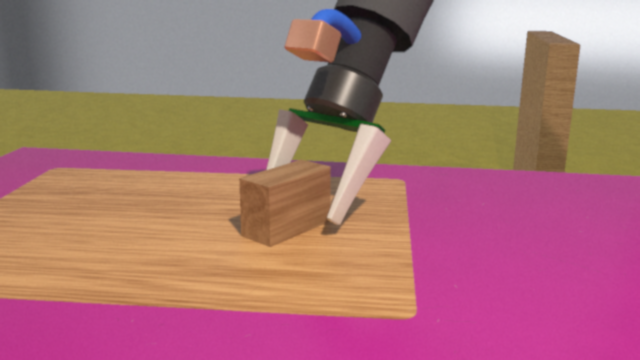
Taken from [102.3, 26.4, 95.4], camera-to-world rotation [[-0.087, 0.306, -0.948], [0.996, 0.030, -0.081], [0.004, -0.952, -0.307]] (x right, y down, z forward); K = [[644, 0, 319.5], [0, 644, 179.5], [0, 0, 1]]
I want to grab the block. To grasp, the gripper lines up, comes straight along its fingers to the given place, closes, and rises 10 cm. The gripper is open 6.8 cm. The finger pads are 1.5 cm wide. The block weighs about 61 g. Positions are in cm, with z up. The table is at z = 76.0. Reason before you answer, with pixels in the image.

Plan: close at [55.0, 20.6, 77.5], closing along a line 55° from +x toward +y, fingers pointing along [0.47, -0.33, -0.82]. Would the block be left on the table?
Open fingertips: [266, 201] and [330, 221]
Their height above the table: 1.5 cm
Way in: clear.
The fingers overlap it by 4.3 cm from their tips.
Width at the pads: 3.2 cm
Once gripped, the pads press on it head-on.
Weight: about 61 g
Center of mass: [286, 201]
The pads can hold that.
Answer: No.
